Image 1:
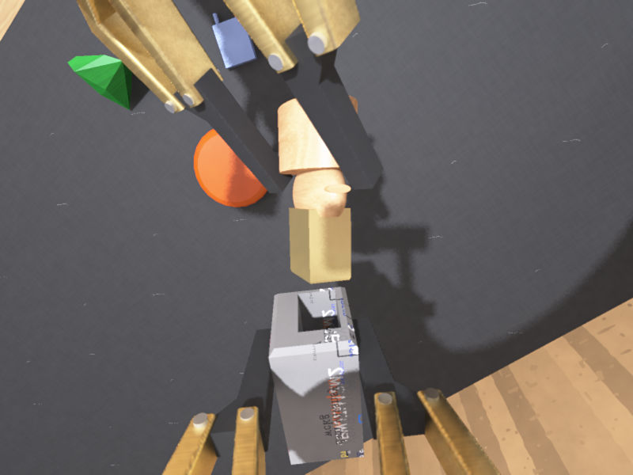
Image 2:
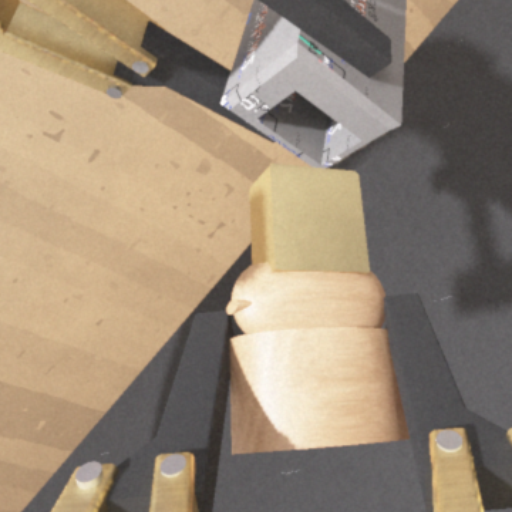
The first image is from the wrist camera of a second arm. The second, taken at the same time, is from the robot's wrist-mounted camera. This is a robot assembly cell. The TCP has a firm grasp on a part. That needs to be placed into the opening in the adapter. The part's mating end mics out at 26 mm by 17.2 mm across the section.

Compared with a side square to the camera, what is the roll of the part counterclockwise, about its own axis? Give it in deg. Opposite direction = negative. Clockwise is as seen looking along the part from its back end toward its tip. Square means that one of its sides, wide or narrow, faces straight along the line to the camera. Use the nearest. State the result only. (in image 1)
+21
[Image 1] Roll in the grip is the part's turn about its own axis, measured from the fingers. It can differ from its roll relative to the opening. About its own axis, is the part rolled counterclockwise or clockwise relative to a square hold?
clockwise
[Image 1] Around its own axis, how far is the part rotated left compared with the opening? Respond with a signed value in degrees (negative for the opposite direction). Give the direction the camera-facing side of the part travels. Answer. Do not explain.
-19
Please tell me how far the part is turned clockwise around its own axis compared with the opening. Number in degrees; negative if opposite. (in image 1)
-19
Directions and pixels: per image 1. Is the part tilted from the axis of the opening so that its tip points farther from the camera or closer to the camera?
closer
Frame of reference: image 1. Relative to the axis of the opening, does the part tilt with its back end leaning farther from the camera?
yes
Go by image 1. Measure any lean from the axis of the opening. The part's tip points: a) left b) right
a
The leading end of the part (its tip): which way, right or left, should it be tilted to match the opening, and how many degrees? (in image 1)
Right, 5°
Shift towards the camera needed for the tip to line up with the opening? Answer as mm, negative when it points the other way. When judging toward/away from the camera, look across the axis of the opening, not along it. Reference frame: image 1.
+2
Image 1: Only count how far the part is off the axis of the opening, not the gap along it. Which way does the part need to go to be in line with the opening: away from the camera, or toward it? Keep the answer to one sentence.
It needs to go toward the camera.
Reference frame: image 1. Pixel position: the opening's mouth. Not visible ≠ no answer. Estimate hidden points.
[317, 309]
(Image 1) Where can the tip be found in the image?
[319, 275]
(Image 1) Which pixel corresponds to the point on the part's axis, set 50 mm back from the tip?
[317, 154]
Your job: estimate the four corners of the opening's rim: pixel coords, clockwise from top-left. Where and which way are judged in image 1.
[297, 293], [335, 289], [341, 327], [297, 332]
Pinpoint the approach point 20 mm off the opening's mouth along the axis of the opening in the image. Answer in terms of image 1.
[313, 270]
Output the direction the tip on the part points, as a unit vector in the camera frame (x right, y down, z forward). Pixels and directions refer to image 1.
[0.02, 0.99, 0.11]
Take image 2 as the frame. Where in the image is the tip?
[303, 178]
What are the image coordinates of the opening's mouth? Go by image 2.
[309, 130]
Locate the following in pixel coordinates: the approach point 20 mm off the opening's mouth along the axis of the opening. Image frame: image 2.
[299, 183]
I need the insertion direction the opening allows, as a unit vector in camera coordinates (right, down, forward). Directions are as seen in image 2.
[0.13, -0.73, 0.67]
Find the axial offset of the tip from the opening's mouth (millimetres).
16 mm
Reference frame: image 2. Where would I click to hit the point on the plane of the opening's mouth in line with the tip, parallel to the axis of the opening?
[310, 137]
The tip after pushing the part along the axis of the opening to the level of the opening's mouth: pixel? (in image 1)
[322, 305]
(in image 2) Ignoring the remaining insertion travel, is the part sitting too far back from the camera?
Yes.
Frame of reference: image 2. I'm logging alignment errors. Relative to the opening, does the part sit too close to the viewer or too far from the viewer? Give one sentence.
It sits too far from the viewer.
